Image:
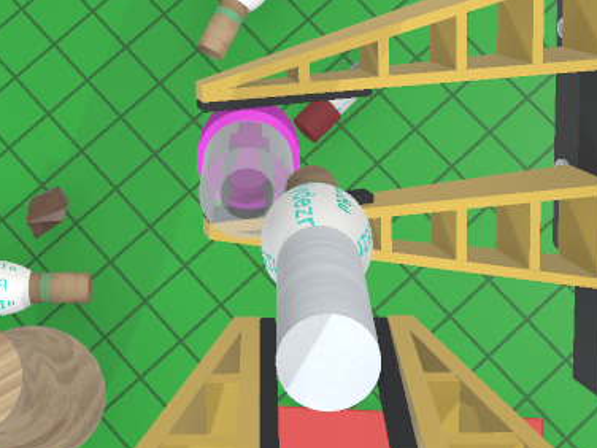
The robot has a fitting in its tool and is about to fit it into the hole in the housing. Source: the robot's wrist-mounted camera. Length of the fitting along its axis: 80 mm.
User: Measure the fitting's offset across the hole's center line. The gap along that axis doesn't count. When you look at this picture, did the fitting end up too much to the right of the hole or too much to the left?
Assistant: right
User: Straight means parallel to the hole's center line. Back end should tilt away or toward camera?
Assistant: away
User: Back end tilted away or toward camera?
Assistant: toward
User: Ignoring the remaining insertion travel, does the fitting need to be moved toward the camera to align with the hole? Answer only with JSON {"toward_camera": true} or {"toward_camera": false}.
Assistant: {"toward_camera": false}
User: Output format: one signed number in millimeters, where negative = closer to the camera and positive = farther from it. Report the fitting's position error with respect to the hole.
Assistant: -1.0
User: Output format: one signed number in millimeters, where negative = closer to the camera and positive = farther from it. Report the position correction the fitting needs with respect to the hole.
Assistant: 1.0
